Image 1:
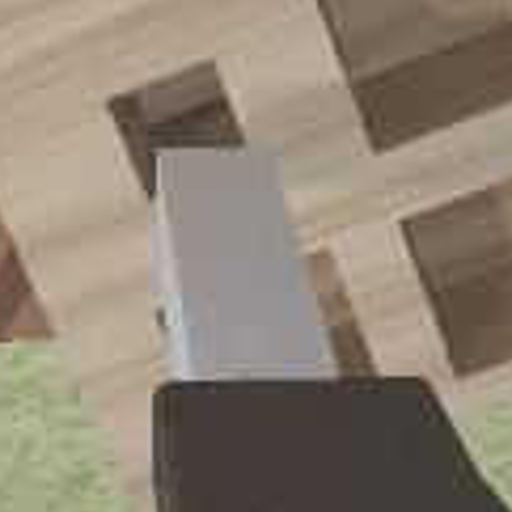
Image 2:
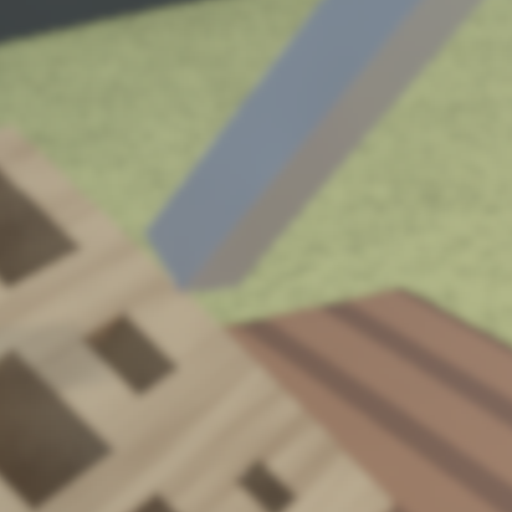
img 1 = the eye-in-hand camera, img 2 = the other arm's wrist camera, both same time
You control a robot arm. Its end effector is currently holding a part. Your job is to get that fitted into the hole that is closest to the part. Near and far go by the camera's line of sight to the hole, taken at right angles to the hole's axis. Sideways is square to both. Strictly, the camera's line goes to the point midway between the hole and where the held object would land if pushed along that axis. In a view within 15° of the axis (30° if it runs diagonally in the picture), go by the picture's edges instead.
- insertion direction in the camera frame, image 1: [0.03, -0.49, 0.87]
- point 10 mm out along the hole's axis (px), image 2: [165, 311]

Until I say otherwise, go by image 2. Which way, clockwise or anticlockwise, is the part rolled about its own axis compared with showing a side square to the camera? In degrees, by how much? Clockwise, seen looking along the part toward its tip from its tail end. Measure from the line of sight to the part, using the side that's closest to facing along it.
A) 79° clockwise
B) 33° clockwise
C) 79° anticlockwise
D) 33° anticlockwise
B
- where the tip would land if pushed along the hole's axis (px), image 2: [117, 353]
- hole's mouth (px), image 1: [180, 132]
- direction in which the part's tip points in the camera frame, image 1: [-0.02, -0.46, 0.89]

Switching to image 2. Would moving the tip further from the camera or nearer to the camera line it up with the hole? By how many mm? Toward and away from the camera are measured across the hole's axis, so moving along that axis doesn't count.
2.4 mm further

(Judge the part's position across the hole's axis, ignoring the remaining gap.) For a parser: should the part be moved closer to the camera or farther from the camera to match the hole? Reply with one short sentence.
It should be moved farther from the camera.
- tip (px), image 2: [190, 260]

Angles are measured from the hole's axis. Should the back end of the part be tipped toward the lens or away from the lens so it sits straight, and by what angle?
Away from the lens, 3°

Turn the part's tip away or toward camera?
toward
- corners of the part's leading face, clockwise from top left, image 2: [143, 232], [201, 229], [237, 289], [179, 293]
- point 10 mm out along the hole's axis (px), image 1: [181, 162]
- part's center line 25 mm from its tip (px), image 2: [284, 144]
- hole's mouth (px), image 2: [131, 352]
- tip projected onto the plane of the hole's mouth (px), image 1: [206, 132]
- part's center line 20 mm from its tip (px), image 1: [226, 269]
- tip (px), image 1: [211, 201]

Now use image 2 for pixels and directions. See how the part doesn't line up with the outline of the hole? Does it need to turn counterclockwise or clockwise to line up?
counterclockwise

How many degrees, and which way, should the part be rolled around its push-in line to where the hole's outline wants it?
22° counterclockwise.

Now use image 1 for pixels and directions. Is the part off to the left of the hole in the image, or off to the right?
It's off to the right.

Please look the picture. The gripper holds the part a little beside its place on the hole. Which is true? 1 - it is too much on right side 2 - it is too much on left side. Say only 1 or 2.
1
